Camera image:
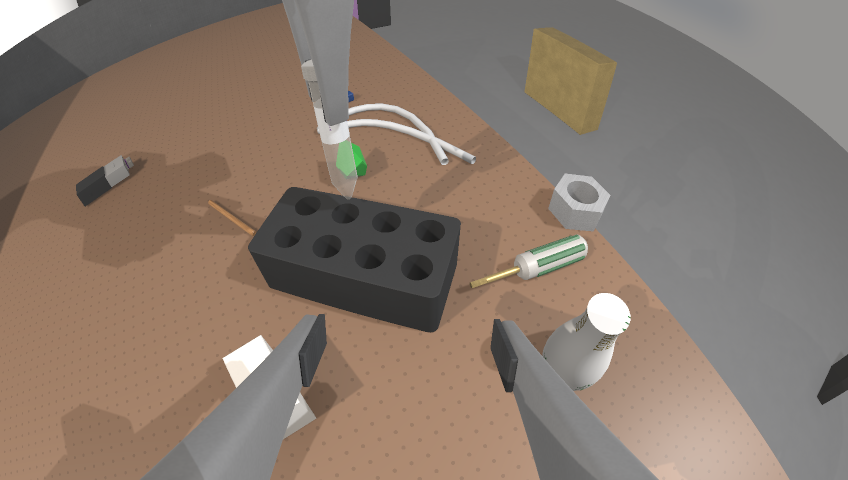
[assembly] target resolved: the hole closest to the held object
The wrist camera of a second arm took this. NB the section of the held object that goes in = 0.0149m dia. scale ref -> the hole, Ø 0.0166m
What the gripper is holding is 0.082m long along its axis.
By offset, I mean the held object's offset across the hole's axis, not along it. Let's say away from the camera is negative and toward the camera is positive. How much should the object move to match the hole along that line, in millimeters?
+3 mm
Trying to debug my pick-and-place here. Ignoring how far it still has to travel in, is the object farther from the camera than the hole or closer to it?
Farther
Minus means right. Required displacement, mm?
4 mm
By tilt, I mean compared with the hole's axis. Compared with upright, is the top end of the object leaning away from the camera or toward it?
away
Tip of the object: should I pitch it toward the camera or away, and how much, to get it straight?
Away, 6°
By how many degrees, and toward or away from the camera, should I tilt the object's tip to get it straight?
6 degrees, away from the camera.
